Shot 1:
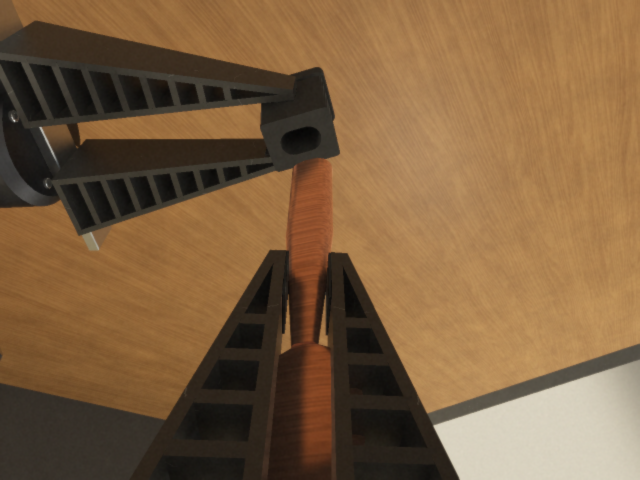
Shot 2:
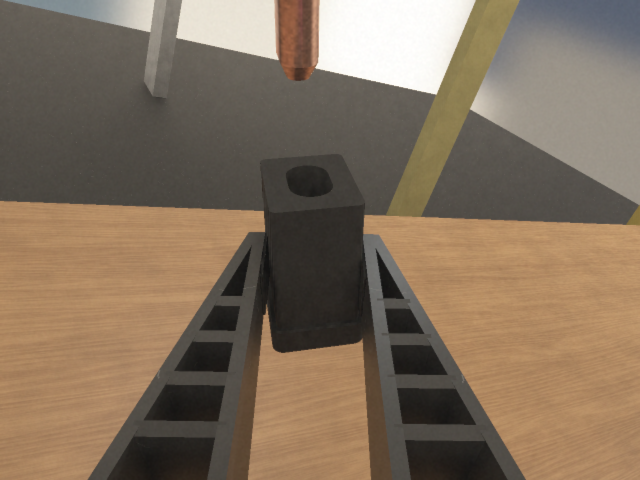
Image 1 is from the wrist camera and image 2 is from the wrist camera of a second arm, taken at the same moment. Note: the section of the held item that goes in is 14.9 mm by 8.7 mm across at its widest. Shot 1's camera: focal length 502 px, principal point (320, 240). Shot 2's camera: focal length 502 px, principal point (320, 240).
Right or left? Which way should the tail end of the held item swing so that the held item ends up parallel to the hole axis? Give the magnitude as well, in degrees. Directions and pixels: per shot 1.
5° right
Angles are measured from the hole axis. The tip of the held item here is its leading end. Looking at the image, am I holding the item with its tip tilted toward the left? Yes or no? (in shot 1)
No
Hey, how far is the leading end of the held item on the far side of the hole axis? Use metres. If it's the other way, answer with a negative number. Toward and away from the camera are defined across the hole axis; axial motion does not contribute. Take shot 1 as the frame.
-0.0025
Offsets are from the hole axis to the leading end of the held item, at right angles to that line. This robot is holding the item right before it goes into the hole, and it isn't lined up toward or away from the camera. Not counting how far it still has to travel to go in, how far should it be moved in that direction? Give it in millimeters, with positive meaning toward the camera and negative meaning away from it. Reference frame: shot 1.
-2.5 mm
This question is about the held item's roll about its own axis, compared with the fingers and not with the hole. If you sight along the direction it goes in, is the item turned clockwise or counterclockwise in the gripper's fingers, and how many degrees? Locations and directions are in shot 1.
Counterclockwise, 18 degrees
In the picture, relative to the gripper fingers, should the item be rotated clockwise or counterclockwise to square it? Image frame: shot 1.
It should be rotated clockwise.
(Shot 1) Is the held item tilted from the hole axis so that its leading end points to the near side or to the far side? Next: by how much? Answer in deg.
1° to the near side
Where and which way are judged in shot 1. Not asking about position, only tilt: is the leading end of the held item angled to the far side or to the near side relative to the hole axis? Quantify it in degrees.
1° to the near side
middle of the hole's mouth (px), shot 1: (301, 140)
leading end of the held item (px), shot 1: (312, 165)
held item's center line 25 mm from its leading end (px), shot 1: (310, 203)
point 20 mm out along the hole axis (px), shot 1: (303, 164)
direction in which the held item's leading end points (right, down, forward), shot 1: [0.01, -0.63, 0.77]
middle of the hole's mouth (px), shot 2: (308, 180)
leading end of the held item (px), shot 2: (297, 73)
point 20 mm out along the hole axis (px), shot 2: (307, 102)
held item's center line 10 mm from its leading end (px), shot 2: (296, 28)
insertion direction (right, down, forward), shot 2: [0.00, 0.83, 0.56]
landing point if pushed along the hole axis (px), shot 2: (299, 174)
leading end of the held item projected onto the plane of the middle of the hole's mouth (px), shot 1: (308, 134)
